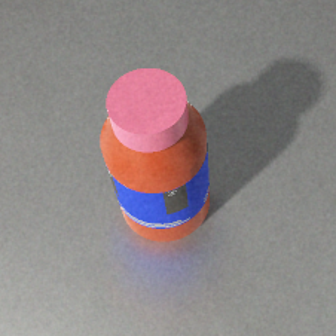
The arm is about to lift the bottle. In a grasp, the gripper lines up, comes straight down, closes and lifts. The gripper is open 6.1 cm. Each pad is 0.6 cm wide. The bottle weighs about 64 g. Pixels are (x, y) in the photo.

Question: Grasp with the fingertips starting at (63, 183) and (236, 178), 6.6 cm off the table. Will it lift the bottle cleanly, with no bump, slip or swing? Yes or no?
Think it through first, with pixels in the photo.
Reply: Way in: clear.
Between the pads: nothing. They close 0.6 cm to the side of it.
Answer: No
